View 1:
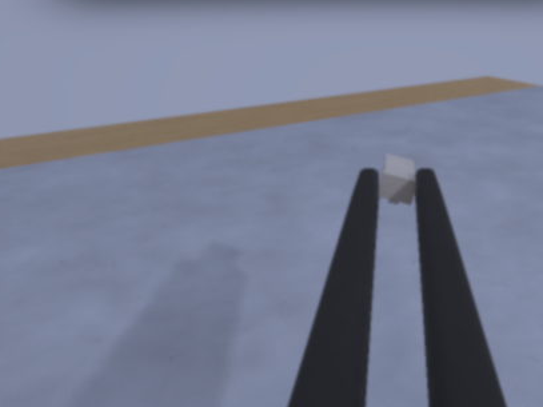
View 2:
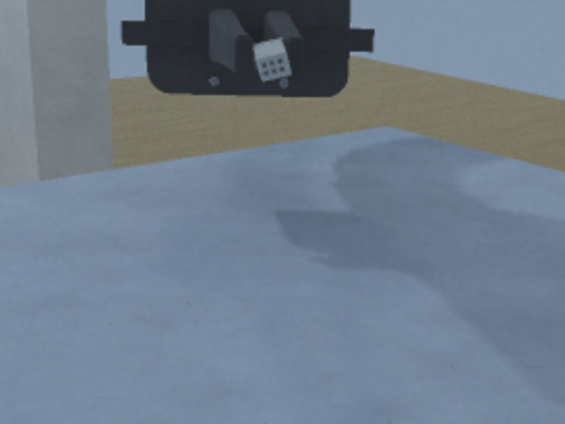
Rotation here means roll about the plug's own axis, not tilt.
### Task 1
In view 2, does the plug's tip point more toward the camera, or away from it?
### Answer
Toward
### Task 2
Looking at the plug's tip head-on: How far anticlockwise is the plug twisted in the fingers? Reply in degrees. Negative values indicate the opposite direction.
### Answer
15
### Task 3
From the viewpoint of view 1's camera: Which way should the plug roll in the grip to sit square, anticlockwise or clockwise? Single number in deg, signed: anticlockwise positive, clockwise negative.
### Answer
15
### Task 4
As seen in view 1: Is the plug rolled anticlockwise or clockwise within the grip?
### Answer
Clockwise
